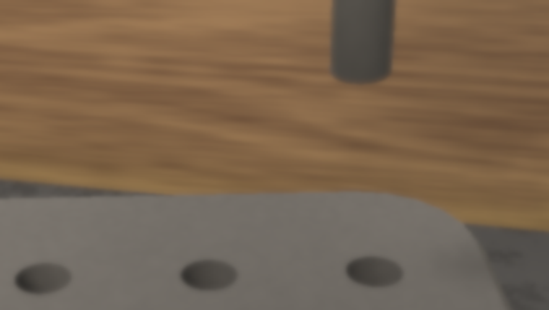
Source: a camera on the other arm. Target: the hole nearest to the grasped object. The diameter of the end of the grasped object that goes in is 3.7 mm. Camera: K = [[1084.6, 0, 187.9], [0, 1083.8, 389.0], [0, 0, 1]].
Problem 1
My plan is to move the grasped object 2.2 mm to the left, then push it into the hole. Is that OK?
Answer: No. That move goes the wrong way. Swing the grasped object's rear end 3 degrees to the right, pivoting on its leading end. Move the grasped object 2.2 mm to the right. Then guide it straight in.
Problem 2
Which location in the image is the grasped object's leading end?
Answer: (360, 73)
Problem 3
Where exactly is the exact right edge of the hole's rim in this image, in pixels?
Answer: (403, 274)
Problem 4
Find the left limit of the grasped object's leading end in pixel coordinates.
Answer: (330, 72)
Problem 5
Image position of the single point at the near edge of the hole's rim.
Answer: (373, 287)
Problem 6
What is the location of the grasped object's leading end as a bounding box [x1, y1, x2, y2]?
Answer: [330, 62, 391, 84]
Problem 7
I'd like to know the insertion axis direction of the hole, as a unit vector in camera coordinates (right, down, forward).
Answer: [0.01, 0.78, 0.63]
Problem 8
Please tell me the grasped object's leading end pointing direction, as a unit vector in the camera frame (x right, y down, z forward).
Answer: [0.05, 0.80, 0.60]
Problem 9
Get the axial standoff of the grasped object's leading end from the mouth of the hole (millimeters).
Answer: 14.0 mm
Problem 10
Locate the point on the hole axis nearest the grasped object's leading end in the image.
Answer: (396, 75)
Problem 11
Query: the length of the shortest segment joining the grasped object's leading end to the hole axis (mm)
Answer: 2.2 mm
